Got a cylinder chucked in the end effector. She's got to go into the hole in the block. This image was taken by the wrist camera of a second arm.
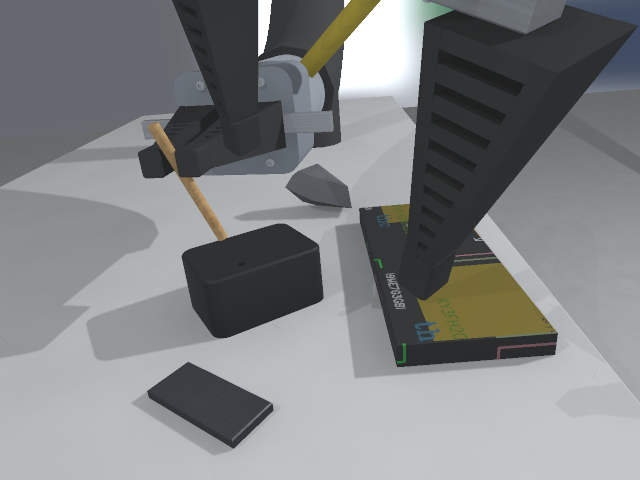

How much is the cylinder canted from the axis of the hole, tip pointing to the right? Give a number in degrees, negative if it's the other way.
+18
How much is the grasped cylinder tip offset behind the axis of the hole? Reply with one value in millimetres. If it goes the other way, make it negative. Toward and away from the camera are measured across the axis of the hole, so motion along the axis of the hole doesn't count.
-42.6
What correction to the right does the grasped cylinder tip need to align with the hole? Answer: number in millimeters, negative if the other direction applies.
+6.6
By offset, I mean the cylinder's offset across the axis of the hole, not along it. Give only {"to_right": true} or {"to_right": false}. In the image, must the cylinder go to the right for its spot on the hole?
{"to_right": true}
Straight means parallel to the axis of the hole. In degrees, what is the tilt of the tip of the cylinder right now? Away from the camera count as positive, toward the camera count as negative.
+10°
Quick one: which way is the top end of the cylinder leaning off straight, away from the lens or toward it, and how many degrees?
Toward the lens, 10°
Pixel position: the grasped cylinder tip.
(222, 237)
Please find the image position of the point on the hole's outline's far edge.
(239, 262)
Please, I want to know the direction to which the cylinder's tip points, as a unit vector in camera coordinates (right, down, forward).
[0.35, 0.75, 0.57]
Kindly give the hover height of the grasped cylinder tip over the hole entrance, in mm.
35.9
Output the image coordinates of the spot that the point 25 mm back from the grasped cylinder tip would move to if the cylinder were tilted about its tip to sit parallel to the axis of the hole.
(213, 186)
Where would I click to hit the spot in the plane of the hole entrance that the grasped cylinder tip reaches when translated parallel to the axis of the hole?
(234, 303)
